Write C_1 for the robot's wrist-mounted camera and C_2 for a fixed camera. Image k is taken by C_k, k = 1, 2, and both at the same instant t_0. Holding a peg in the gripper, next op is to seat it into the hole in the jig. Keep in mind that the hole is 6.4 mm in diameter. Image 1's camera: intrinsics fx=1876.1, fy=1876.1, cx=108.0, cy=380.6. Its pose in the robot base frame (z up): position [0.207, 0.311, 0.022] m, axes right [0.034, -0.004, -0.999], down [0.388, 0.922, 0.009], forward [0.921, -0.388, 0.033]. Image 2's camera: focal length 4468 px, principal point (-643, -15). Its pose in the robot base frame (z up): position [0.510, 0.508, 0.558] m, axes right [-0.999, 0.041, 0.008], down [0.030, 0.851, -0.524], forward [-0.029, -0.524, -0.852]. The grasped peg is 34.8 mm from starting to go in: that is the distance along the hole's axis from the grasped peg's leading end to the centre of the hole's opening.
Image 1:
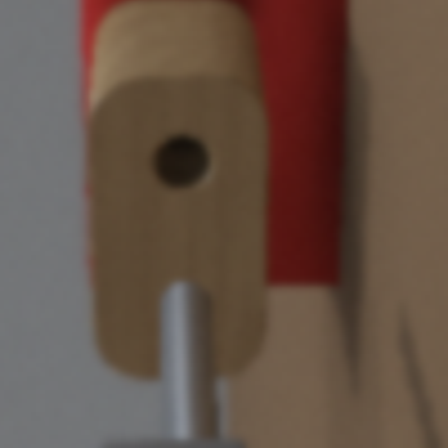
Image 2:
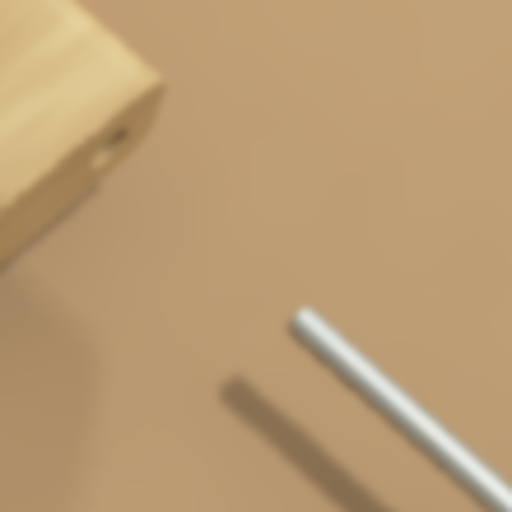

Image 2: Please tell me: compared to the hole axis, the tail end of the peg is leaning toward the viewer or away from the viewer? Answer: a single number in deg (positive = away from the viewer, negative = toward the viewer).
0

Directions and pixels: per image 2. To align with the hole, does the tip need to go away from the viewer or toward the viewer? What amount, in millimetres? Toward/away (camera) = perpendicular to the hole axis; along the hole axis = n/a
0 mm

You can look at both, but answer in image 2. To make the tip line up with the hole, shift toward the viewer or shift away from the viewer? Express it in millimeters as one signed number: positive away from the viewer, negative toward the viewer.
0
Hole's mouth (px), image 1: (182, 163)
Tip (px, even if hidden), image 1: (186, 302)
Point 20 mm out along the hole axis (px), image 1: (184, 235)
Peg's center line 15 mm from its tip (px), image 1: (189, 376)
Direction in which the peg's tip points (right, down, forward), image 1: [0.02, -0.47, 0.88]
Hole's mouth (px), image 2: (111, 147)
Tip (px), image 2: (296, 317)
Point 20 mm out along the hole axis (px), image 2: (217, 243)
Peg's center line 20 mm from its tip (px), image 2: (408, 417)
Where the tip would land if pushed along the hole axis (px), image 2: (108, 149)
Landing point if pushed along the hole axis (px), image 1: (182, 166)
